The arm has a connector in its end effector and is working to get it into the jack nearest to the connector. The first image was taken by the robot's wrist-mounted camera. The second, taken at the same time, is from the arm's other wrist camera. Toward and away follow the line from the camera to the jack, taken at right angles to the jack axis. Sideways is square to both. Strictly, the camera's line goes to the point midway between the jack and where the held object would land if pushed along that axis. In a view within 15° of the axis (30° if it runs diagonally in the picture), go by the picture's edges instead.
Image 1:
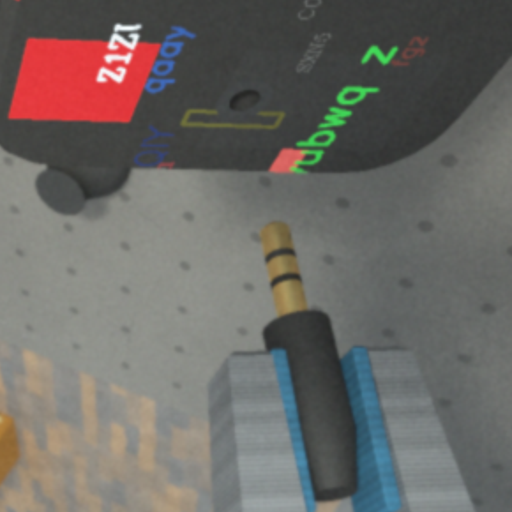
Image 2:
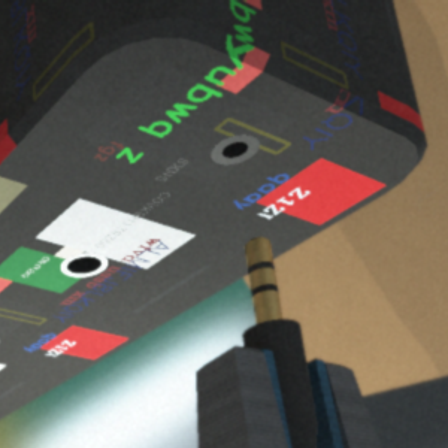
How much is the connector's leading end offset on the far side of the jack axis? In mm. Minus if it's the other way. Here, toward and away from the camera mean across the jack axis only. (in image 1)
3
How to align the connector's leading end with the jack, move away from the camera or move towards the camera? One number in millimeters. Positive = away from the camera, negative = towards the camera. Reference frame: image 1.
-3
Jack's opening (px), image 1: (244, 100)
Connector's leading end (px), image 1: (273, 227)
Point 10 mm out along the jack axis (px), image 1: (258, 163)
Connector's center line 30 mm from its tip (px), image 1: (323, 452)
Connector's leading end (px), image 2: (256, 241)
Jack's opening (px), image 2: (235, 149)
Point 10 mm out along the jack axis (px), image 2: (244, 206)
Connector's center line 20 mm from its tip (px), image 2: (277, 371)
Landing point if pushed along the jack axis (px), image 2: (240, 137)
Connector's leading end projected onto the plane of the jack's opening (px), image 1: (248, 114)
